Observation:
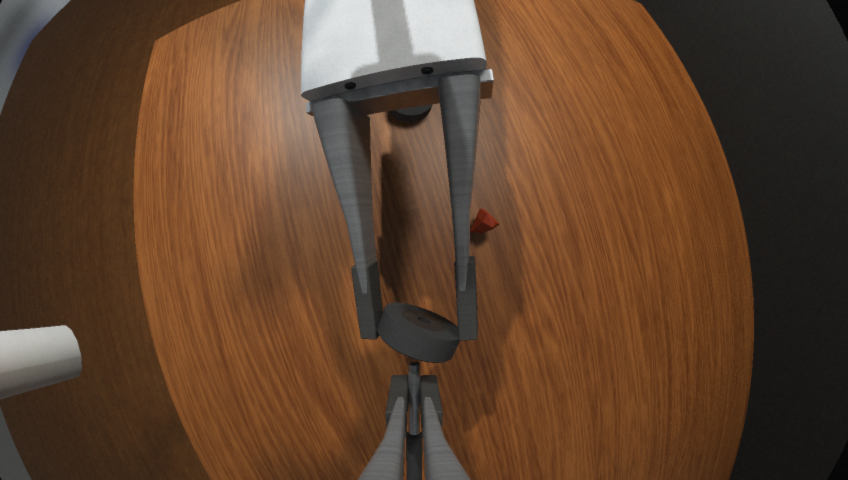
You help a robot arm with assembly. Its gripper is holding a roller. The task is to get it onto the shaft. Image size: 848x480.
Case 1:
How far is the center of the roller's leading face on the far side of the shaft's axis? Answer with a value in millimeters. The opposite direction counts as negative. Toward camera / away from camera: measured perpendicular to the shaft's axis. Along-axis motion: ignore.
+1

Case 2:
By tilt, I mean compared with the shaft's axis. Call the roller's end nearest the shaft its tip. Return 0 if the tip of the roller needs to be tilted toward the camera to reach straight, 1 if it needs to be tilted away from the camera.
0

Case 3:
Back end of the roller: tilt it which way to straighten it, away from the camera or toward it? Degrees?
Away from the camera, 5°

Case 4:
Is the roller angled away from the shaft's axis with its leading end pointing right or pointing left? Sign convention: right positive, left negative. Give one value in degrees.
-20

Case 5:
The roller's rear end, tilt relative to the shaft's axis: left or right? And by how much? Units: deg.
Right, 20°

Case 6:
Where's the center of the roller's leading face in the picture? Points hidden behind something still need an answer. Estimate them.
[415, 342]

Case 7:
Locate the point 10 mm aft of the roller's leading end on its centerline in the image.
[422, 324]

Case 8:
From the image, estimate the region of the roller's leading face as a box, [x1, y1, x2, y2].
[376, 323, 452, 363]

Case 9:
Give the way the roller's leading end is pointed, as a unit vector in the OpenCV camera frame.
[-0.34, 0.94, 0.07]

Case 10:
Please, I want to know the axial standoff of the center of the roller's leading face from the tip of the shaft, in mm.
9 mm

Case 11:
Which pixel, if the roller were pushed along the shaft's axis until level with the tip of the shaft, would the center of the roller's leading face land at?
[415, 359]
